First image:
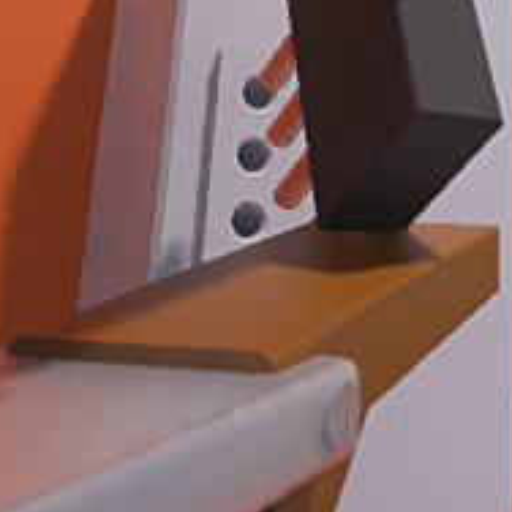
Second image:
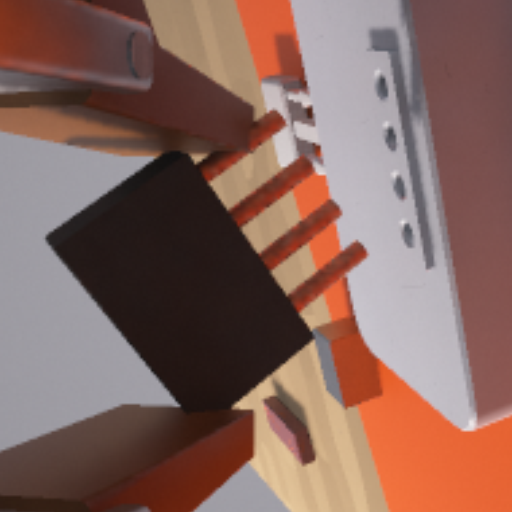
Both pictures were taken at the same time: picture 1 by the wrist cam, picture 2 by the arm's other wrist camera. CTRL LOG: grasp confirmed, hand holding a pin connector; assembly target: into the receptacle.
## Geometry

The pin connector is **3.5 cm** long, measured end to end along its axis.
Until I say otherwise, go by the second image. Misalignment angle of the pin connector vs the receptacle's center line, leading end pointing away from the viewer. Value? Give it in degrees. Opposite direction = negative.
0
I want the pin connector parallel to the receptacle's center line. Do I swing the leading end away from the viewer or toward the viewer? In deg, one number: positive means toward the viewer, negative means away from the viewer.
0
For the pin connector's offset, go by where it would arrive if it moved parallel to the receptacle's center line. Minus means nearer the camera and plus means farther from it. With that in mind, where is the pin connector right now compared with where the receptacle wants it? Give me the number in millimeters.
-2.9 mm
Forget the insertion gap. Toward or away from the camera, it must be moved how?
Away from the camera
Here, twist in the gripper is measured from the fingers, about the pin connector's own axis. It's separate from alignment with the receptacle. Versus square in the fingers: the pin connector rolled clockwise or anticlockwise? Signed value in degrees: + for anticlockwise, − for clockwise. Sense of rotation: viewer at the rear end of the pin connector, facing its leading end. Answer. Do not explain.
-12
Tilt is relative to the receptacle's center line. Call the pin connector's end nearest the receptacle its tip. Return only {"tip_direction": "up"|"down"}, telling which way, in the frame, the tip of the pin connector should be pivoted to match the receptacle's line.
{"tip_direction": "down"}
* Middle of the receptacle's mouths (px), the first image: (251, 188)
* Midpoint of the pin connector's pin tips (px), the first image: (282, 166)
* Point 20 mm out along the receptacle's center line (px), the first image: (338, 157)
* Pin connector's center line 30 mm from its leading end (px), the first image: (405, 8)
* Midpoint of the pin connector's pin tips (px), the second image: (322, 185)
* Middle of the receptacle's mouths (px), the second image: (394, 161)
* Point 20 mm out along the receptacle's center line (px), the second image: (273, 195)
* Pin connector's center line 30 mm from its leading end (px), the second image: (156, 312)
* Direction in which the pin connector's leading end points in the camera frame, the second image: [0.75, -0.60, 0.27]
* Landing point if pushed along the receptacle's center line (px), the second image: (401, 163)
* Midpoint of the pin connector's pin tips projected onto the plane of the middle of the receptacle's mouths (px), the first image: (228, 187)
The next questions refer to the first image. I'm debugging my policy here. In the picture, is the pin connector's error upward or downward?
Upward
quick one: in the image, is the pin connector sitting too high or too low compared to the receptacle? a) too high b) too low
a
